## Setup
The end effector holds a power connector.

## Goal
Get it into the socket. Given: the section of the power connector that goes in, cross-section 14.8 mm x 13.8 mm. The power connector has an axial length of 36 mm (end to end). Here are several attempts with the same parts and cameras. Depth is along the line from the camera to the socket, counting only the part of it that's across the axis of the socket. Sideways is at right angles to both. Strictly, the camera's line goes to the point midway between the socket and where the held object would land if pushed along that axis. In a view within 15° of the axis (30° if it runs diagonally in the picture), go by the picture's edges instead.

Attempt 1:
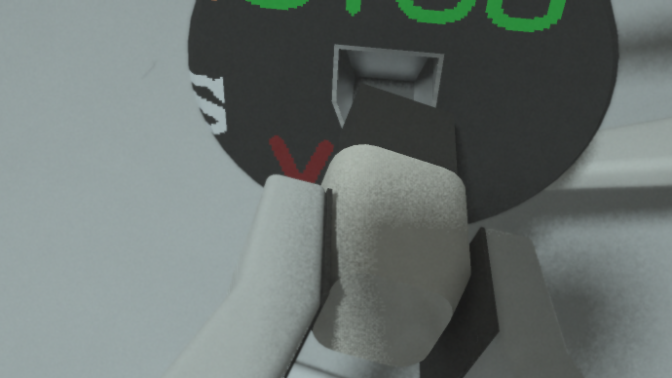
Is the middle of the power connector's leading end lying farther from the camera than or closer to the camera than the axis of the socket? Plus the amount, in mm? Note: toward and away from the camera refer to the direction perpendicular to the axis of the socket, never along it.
Farther, 2 mm
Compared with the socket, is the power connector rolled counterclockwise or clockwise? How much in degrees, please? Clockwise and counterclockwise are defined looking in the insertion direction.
Clockwise, 15.7 deg
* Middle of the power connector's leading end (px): (388, 138)

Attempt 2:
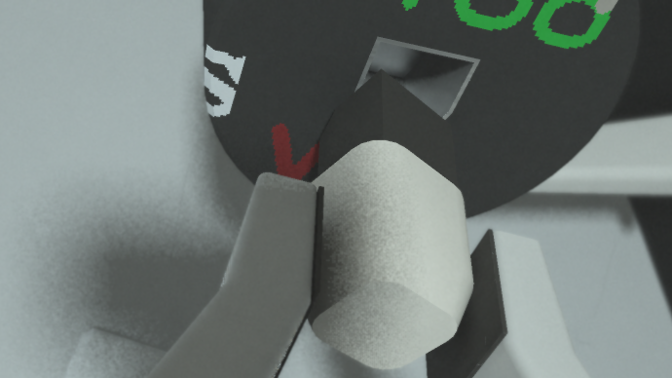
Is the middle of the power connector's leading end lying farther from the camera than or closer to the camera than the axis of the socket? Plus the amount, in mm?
Farther, 2 mm
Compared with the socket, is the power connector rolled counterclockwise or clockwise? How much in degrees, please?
Clockwise, 24.2 deg
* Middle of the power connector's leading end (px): (379, 127)

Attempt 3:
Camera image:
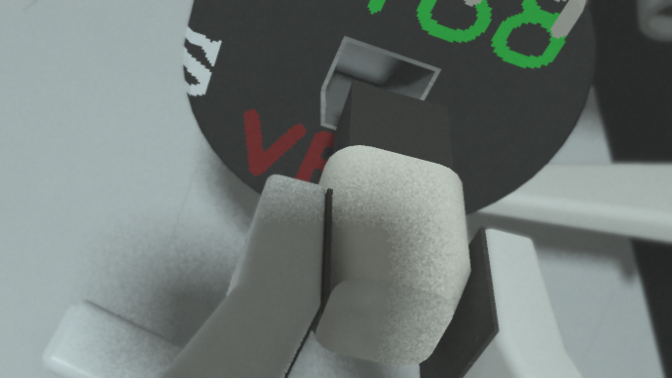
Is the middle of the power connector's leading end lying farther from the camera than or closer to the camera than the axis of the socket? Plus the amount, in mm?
Closer, 1 mm
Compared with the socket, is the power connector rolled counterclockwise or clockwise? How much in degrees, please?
Counterclockwise, 5.0 deg
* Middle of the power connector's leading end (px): (384, 135)

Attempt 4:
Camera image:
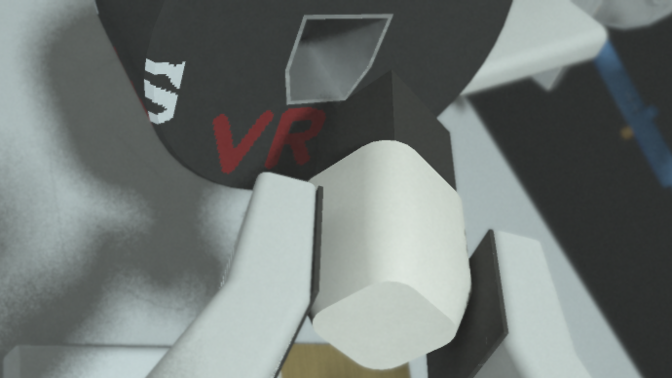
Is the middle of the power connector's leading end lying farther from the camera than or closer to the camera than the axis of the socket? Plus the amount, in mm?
0 mm
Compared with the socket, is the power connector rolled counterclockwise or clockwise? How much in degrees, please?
Clockwise, 31.8 deg
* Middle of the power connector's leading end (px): (379, 127)

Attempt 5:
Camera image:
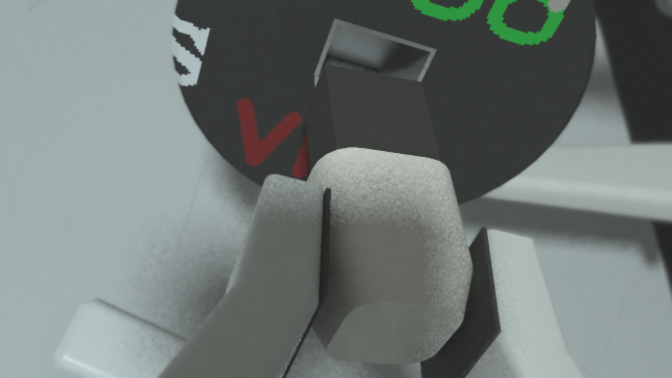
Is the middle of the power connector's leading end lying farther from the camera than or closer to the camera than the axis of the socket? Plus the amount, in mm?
Closer, 2 mm
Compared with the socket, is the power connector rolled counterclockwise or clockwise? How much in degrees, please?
0.0 deg
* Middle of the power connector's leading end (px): (355, 111)

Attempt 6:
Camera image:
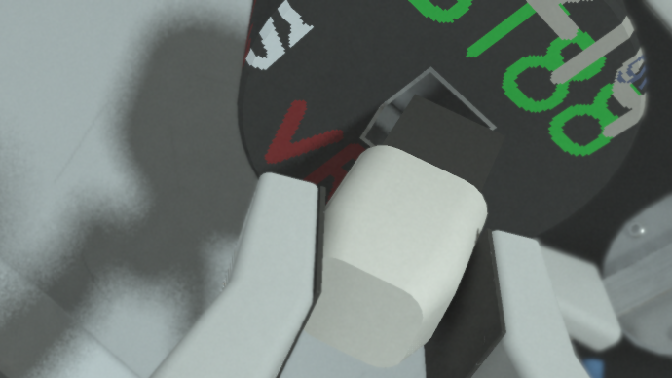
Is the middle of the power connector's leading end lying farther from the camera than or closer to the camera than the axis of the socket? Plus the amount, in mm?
Closer, 2 mm
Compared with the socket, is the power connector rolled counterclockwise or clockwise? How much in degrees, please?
Counterclockwise, 30.2 deg
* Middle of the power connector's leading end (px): (442, 154)

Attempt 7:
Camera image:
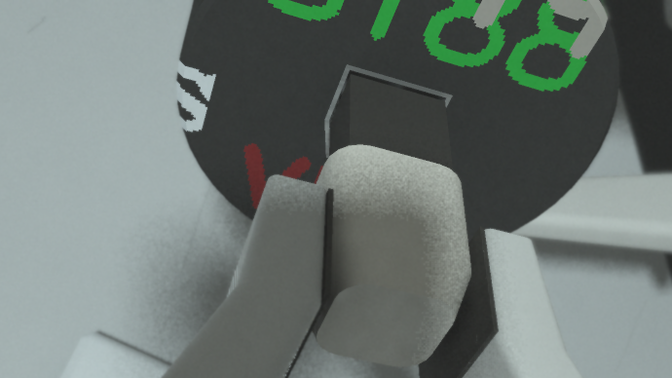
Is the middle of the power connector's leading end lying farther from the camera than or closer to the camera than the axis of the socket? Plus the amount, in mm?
0 mm
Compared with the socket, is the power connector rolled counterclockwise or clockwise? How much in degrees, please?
0.0 deg
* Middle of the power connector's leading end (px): (379, 127)

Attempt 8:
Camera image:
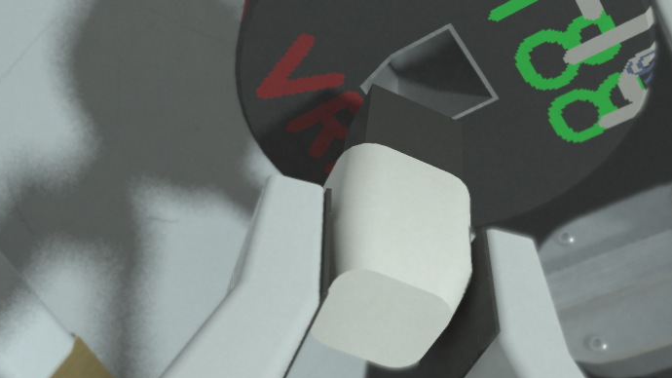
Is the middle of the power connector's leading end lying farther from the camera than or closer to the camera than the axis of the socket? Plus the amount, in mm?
Farther, 3 mm
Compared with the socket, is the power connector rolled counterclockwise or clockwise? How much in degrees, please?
Counterclockwise, 33.2 deg
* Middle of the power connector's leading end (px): (394, 141)
